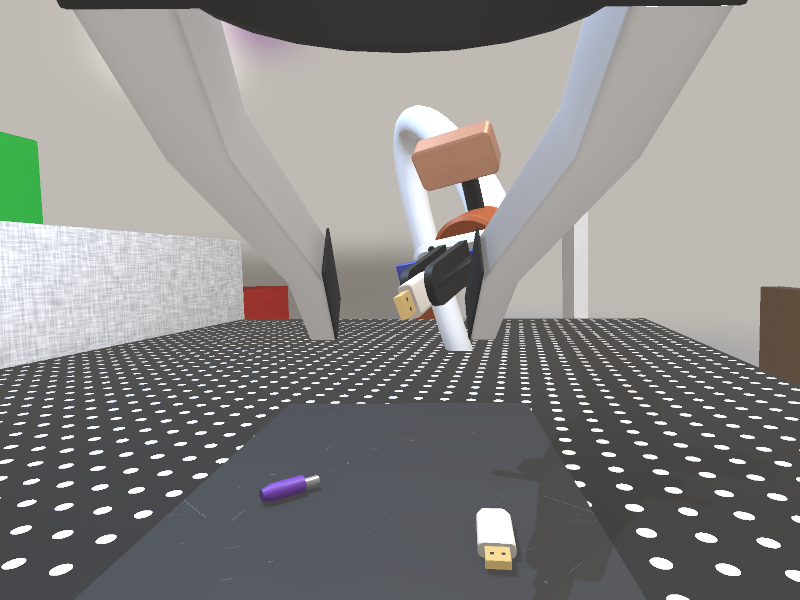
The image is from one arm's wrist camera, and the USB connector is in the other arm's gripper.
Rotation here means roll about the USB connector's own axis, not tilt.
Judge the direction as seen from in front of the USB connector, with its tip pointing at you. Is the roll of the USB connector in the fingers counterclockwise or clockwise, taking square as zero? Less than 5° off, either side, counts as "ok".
Counterclockwise
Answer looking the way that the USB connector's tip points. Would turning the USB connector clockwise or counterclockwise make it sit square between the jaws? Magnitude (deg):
6.8° counterclockwise
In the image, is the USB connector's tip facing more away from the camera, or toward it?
Toward
